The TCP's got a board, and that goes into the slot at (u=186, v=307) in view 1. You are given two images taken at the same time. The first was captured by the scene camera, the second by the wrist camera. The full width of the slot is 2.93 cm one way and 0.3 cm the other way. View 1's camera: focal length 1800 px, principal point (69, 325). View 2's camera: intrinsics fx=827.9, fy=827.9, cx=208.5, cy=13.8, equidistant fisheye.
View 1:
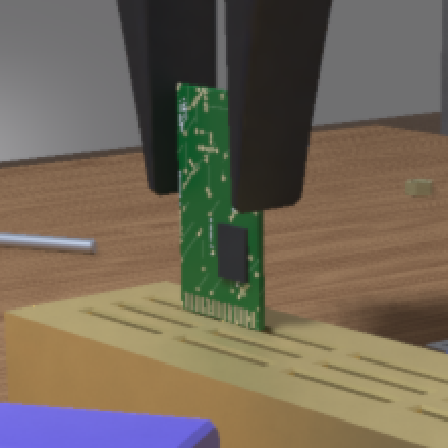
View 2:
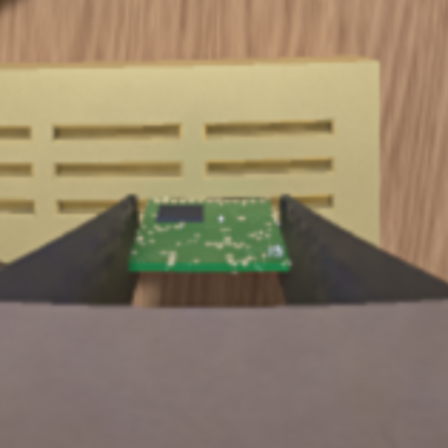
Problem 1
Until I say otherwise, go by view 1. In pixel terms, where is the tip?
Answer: (222, 319)
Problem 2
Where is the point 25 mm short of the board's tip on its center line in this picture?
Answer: (220, 207)
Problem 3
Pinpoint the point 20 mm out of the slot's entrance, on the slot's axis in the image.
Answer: (185, 221)
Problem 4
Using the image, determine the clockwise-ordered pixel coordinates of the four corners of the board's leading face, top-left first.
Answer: (181, 308), (187, 307), (264, 329), (258, 331)
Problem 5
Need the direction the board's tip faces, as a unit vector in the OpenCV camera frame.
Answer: [0.04, 0.97, 0.24]
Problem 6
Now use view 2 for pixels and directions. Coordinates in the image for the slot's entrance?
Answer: (270, 205)
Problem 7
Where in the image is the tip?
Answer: (208, 202)
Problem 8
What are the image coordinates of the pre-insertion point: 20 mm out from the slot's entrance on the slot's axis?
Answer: (277, 227)
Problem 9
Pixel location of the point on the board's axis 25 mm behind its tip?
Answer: (208, 229)
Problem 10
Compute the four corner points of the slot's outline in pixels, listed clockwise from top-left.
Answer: (207, 200), (332, 196), (332, 209), (207, 213)
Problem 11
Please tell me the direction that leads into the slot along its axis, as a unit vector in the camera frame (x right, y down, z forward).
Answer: [0.00, 0.00, 1.00]
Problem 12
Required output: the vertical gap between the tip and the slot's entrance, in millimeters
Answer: 0.2
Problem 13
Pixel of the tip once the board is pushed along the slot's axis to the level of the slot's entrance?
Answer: (208, 202)
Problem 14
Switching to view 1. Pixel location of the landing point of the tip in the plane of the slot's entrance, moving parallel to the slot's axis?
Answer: (222, 319)
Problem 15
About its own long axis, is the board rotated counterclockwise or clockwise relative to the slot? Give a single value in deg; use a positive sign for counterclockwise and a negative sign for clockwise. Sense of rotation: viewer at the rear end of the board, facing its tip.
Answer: -1
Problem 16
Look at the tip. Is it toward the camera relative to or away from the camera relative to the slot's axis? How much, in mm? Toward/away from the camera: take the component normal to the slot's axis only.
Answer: 11.9 mm toward
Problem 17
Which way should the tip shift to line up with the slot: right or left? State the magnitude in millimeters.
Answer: 7.8 mm left
